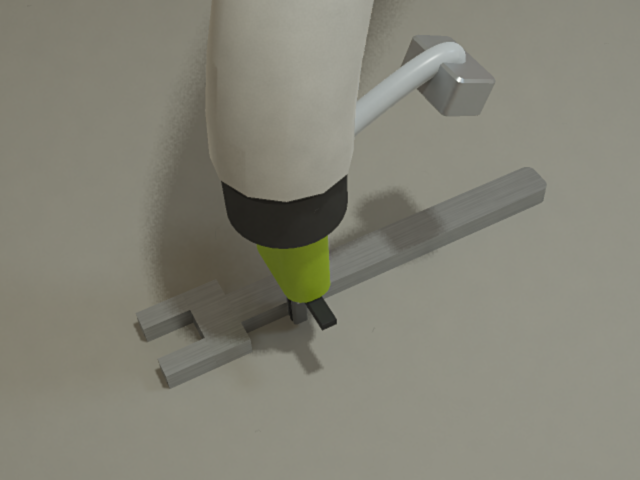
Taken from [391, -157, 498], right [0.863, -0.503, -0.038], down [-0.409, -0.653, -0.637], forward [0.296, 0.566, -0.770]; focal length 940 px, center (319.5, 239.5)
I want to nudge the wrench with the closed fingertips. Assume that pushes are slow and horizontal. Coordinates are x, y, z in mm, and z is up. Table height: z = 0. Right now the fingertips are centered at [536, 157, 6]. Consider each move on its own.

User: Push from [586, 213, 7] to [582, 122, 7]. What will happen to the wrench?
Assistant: It slides, and turns clockwise by about 25° (seen from above).

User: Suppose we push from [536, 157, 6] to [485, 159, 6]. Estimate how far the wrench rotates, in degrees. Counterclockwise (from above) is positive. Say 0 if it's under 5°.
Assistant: 0

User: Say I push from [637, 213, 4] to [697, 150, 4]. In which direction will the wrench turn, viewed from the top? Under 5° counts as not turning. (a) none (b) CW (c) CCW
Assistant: b
